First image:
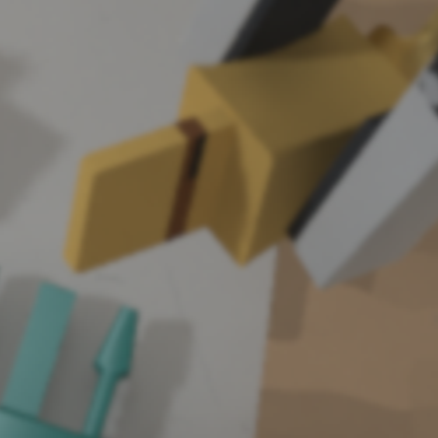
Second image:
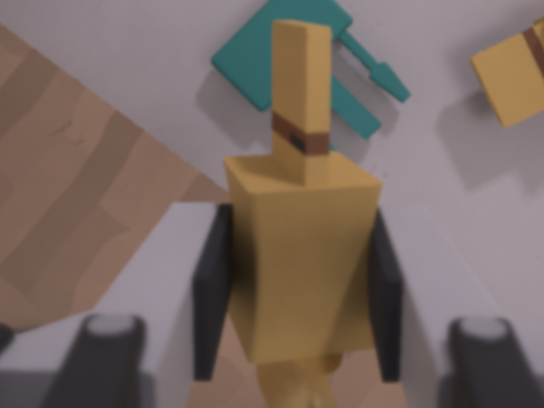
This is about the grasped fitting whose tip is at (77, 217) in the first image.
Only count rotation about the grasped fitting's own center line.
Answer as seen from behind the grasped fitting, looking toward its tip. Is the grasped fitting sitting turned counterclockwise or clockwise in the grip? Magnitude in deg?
16 degrees clockwise
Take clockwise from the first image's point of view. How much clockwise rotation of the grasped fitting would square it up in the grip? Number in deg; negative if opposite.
16
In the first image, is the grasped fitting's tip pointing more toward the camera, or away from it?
Toward
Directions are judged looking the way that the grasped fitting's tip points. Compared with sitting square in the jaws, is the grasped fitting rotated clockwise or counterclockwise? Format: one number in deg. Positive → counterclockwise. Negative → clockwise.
-16
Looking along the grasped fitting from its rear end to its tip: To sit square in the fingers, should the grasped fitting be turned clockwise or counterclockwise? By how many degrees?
16 degrees counterclockwise
